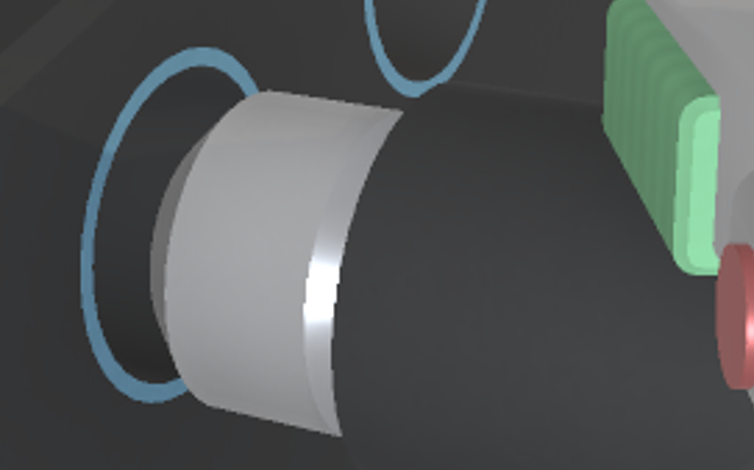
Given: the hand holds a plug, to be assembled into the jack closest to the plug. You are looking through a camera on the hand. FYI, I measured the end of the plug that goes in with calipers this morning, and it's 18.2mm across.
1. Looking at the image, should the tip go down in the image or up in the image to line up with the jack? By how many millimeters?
0.7 mm up
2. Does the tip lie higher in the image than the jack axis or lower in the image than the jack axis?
lower
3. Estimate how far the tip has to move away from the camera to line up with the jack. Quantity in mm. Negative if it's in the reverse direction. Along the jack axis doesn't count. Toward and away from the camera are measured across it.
+0.6
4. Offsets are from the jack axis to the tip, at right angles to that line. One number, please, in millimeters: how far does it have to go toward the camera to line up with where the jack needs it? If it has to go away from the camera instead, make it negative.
-0.6 mm
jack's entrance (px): (183, 224)
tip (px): (210, 241)
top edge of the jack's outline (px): (214, 67)
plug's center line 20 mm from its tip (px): (531, 304)
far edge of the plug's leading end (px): (262, 251)
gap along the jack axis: 2.4 mm
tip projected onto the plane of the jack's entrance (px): (176, 234)
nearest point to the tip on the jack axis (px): (218, 231)
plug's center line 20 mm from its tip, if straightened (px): (531, 304)
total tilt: 0 deg
